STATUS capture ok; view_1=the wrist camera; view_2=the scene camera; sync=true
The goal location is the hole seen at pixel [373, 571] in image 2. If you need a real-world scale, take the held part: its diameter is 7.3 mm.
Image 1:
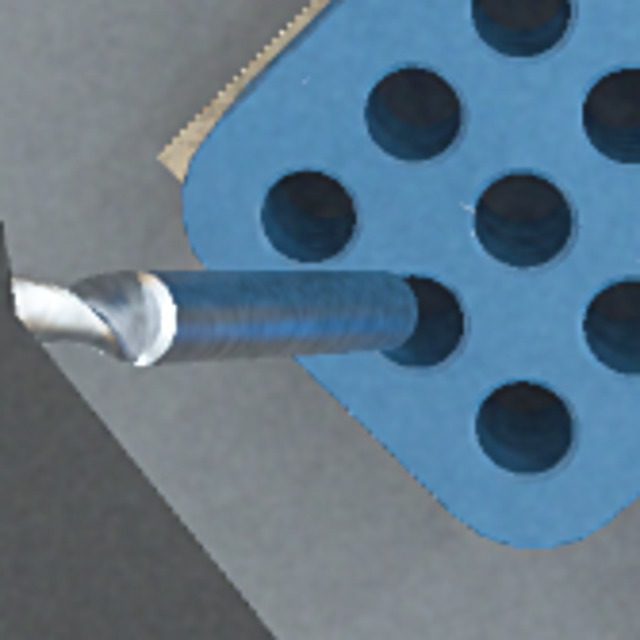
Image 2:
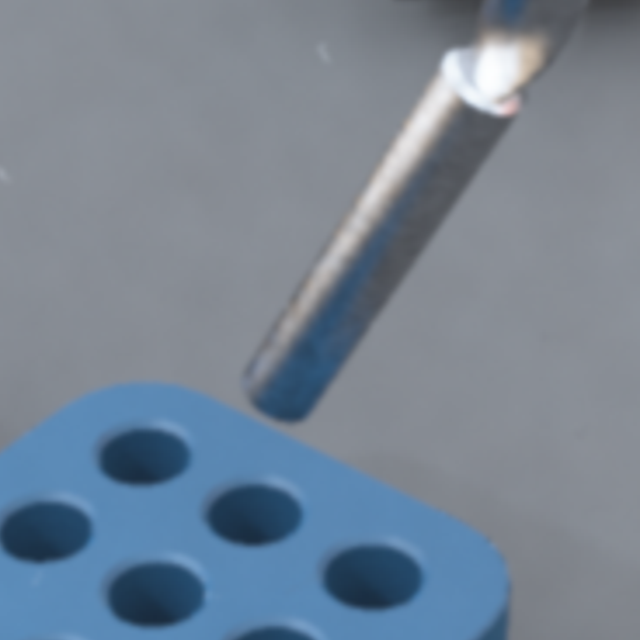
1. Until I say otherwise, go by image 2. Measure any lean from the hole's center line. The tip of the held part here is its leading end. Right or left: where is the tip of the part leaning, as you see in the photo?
left

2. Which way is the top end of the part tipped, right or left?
It's tipped right.

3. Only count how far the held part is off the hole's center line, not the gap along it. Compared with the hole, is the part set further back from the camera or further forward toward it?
Further back

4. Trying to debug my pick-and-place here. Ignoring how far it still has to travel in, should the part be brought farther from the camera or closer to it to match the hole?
Closer

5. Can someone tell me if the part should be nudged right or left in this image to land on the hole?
It should be nudged right.

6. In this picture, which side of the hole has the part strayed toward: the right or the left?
It has strayed toward the left.

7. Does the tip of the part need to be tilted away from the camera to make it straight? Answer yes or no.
no
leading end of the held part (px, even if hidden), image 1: (384, 310)
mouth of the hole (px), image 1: (307, 218)
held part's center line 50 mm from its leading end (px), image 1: (66, 320)
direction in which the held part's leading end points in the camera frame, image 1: [0.60, 0.11, 0.79]
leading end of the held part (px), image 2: (274, 396)
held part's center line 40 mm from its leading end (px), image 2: (480, 88)
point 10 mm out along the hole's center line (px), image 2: (373, 492)
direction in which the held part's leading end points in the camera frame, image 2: [-0.34, 0.58, 0.74]
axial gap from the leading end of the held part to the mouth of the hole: 1.87 cm
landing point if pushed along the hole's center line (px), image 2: (279, 547)
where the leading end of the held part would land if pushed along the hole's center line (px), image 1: (394, 265)

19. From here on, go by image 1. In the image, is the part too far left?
No

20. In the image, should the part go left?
Yes
